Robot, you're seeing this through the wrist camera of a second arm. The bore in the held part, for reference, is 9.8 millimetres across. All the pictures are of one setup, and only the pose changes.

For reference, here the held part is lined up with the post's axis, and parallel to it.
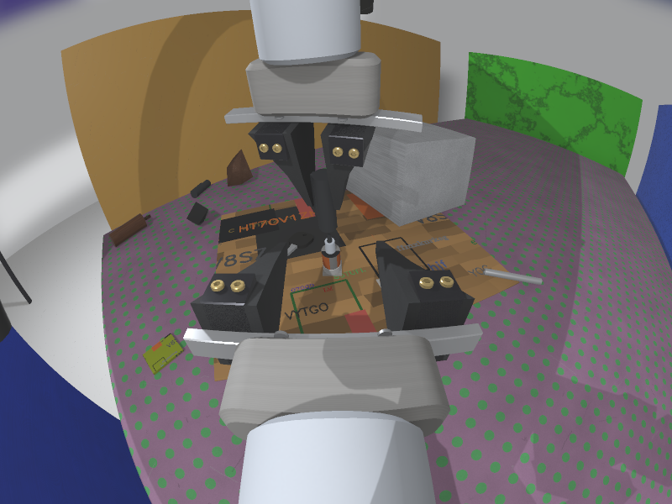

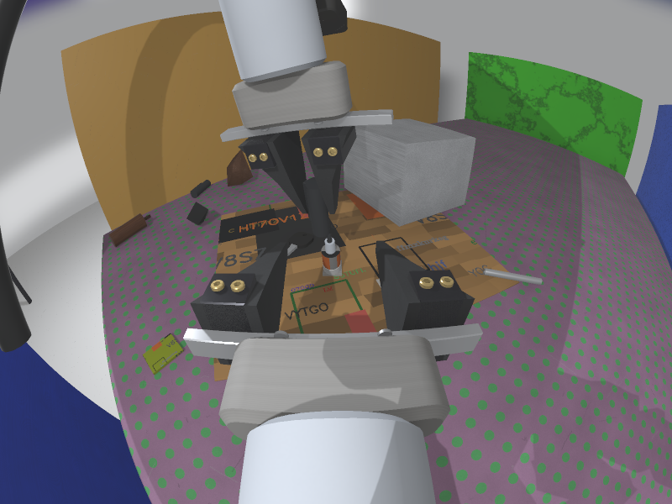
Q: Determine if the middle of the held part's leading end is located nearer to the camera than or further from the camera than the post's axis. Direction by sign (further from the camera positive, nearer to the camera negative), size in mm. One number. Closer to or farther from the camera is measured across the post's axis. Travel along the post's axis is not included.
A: 4.5
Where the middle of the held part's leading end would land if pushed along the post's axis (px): [321, 231]

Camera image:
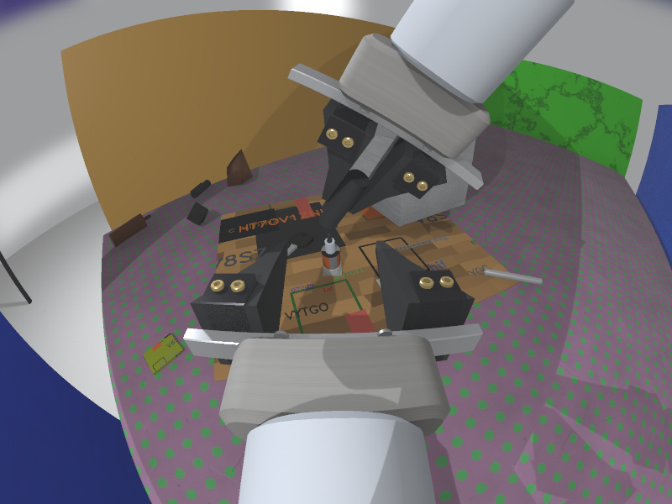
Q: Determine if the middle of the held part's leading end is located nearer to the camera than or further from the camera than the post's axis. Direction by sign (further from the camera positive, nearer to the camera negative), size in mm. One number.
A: -5.8
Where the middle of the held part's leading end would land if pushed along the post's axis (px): [329, 240]
